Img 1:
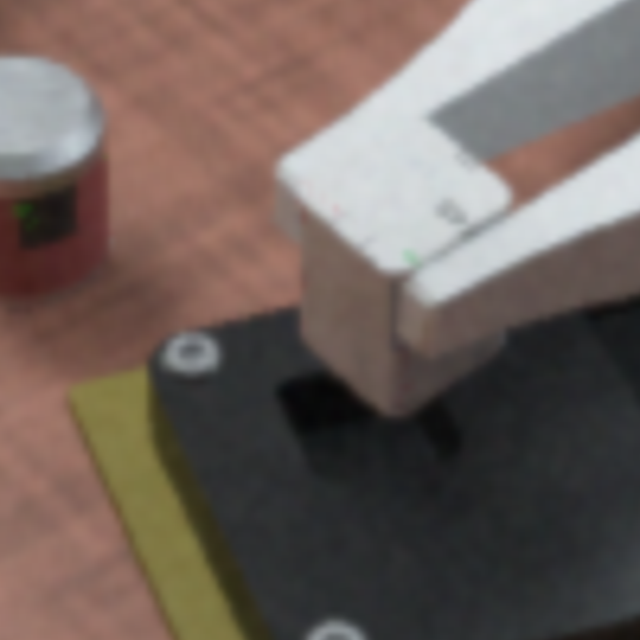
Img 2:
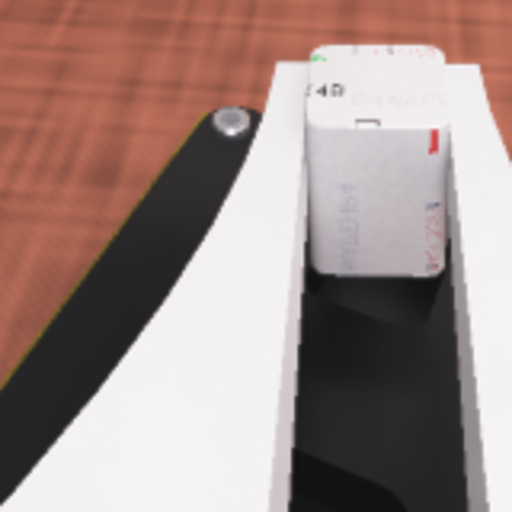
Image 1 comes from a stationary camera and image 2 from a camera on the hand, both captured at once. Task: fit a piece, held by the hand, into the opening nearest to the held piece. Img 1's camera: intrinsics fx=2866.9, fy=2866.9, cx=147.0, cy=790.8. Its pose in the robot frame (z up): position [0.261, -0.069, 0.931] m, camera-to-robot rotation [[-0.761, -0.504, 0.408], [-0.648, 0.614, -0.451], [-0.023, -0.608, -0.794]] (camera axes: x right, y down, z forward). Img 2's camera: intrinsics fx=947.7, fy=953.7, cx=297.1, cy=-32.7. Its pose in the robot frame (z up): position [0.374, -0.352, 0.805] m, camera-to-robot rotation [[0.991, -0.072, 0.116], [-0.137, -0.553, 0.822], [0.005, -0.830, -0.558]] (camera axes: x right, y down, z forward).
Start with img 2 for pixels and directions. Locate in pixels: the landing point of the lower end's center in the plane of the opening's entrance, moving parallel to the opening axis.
(373, 280)
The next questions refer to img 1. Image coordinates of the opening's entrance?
(369, 417)
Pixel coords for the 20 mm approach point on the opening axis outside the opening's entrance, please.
(376, 289)
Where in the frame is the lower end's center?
(401, 339)
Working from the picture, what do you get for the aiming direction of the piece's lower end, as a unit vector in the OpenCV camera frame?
[0.07, 0.52, 0.85]
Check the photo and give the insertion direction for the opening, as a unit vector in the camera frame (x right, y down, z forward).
[0.02, 0.61, 0.79]
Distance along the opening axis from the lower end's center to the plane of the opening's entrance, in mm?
11.1 mm
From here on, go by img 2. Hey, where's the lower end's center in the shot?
(377, 228)
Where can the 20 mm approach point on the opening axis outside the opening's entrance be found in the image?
(388, 164)
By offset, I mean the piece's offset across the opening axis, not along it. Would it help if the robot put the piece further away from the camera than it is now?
Yes
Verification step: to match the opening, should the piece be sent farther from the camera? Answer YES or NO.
YES
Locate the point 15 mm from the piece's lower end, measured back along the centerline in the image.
(377, 140)
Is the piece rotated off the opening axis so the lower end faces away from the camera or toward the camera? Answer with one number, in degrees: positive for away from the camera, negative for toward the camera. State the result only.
-5
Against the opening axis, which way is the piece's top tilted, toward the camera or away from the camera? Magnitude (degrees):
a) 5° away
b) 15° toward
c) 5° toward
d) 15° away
a
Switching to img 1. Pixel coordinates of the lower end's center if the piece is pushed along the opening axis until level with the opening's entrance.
(397, 409)
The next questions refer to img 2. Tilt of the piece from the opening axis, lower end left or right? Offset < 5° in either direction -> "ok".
ok
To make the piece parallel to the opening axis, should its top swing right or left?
Right
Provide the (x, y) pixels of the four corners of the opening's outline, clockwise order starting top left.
(344, 199), (458, 236), (422, 335), (298, 289)
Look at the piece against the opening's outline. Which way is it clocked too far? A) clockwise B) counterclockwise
B
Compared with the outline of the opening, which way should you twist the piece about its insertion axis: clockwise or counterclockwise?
Twist it clockwise.
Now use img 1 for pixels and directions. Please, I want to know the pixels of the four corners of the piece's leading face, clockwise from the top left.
(293, 334), (409, 257), (511, 344), (393, 425)
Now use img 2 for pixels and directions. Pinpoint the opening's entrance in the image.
(380, 262)
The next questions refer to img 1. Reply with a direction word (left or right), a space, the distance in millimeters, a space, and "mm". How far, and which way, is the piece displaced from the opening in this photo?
right 3.2 mm
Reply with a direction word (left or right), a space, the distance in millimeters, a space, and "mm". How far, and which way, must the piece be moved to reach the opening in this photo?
left 3.2 mm
